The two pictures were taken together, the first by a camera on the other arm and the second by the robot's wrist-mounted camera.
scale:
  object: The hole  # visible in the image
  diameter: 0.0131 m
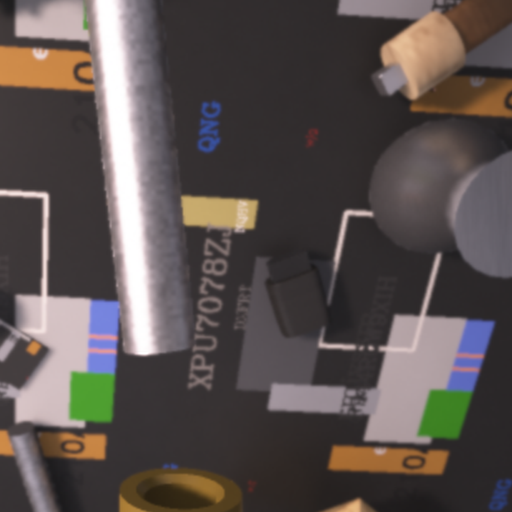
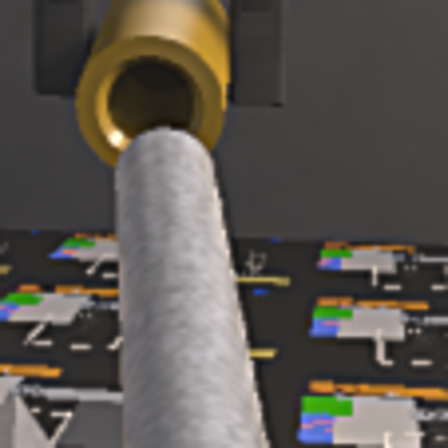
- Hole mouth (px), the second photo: [150, 107]

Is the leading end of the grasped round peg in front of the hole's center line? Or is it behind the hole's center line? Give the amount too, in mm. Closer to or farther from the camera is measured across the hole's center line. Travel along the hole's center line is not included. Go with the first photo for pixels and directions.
0.4 mm in front

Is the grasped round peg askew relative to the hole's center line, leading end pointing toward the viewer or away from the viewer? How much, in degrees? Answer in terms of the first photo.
1° toward
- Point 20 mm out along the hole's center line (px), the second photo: [139, 157]
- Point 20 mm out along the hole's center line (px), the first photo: [181, 382]
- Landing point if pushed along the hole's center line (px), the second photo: [175, 107]
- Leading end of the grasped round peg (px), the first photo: [160, 347]
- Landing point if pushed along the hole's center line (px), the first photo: [159, 490]
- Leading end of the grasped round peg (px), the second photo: [164, 175]
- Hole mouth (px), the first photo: [180, 490]

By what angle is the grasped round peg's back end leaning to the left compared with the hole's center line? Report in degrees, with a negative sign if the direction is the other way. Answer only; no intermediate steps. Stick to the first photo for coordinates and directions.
6

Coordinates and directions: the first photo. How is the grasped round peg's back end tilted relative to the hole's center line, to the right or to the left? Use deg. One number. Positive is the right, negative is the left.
-6
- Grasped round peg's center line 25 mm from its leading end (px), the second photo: [174, 266]
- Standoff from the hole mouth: 26.3 mm
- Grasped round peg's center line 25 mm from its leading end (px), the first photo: [144, 204]

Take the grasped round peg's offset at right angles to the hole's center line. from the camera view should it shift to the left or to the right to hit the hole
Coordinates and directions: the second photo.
to the left

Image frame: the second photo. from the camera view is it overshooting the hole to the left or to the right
to the right
